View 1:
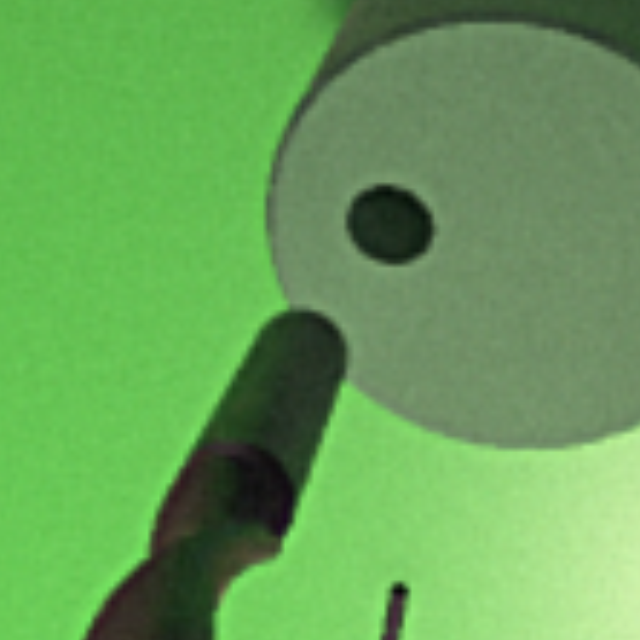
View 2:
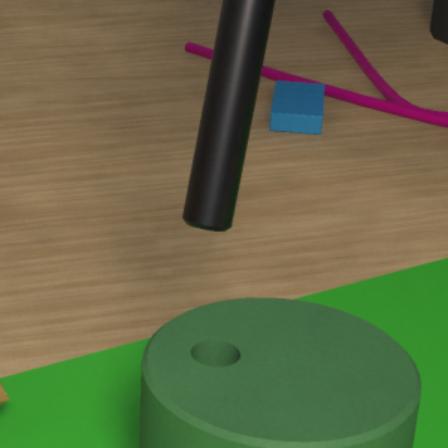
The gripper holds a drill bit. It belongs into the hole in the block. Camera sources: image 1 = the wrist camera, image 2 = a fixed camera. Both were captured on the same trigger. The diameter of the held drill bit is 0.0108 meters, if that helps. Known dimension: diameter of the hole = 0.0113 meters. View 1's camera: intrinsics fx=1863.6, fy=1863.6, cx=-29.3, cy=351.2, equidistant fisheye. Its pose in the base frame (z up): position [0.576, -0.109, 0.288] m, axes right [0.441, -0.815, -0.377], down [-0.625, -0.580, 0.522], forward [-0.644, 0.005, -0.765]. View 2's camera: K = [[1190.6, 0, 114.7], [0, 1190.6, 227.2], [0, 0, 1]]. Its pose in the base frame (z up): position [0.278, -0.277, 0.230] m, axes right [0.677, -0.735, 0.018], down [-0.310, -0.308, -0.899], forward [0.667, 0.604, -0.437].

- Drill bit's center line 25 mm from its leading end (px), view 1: (272, 417)
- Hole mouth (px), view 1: (389, 225)
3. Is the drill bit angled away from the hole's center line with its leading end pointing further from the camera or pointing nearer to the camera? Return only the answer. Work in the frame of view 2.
Nearer
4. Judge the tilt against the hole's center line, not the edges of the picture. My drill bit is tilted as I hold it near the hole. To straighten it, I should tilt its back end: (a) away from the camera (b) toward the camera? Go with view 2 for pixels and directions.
b
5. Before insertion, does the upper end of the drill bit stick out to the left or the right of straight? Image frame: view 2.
right
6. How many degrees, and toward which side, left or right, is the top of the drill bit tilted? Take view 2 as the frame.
7 degrees, right
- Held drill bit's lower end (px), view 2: (205, 227)
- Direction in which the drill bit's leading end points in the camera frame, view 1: [0.28, -0.25, 0.93]
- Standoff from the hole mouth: 31 mm
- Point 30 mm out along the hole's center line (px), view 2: (223, 233)
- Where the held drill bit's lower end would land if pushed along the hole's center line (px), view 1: (360, 221)
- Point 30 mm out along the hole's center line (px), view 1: (337, 352)
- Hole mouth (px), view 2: (215, 353)
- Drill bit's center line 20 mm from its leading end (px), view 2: (223, 134)
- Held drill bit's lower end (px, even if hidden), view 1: (301, 353)
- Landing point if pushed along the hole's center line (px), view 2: (198, 351)
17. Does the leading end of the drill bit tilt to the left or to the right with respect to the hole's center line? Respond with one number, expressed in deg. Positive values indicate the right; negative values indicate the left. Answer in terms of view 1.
0
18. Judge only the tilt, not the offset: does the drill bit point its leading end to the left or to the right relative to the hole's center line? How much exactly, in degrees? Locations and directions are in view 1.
0°
